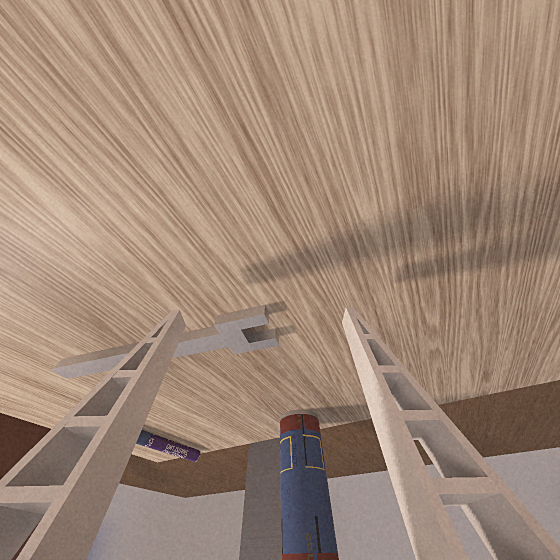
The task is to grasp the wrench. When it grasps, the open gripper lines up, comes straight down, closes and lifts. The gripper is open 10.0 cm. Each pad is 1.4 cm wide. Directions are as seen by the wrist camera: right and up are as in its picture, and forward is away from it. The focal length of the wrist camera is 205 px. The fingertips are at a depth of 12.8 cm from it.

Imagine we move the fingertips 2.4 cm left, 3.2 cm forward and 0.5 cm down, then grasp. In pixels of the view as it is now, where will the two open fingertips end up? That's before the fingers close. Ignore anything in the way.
(171, 317) and (300, 315)

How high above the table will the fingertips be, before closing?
0.5 cm

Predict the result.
It's held firmly, and lifts cleanly.
